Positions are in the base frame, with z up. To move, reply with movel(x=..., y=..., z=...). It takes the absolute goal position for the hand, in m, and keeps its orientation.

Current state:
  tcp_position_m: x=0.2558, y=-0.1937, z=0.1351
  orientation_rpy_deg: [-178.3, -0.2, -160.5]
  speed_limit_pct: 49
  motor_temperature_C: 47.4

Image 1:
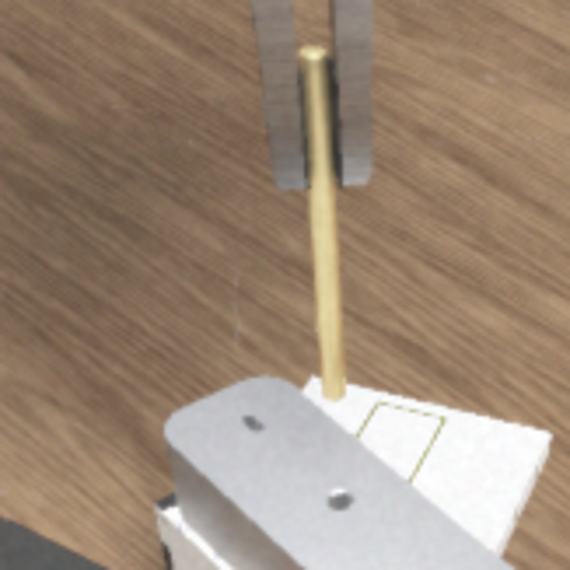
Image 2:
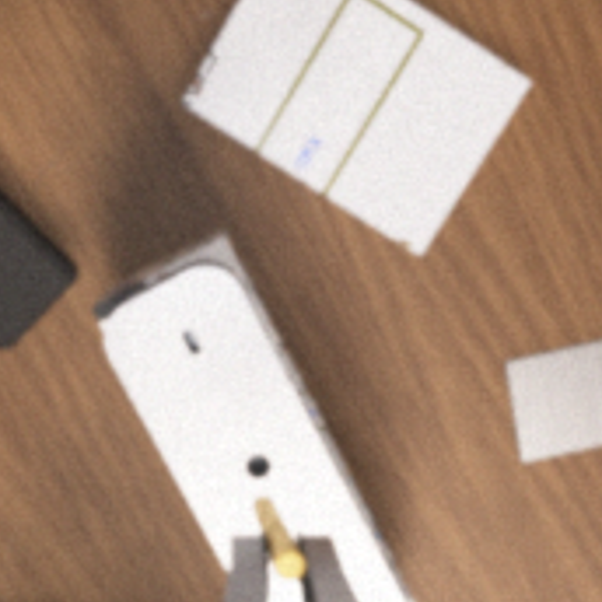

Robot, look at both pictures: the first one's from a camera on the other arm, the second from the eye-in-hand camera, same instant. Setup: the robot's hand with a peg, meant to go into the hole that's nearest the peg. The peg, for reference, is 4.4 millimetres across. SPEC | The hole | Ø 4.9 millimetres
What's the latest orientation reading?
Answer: [-178.3, -0.2, -160.5]
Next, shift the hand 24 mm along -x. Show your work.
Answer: Now at x=0.2558, y=-0.1937, z=0.1351
Move by x=-0.0240, y=0.0000, z=0.0000
x: 0.2558 - 0.0240 = 0.2318
y: -0.1937 + 0.0000 = -0.1937
z: 0.1351 + 0.0000 = 0.1351
So: movel(x=0.2318, y=-0.1937, z=0.1351)
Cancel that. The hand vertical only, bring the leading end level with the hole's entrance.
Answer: movel(x=0.2558, y=-0.1937, z=0.1086)
